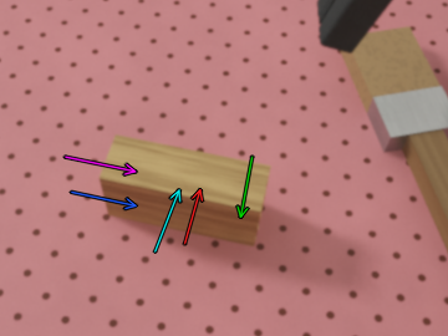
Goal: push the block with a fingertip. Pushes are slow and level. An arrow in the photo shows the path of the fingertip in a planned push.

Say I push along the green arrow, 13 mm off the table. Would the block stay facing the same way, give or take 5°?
No.
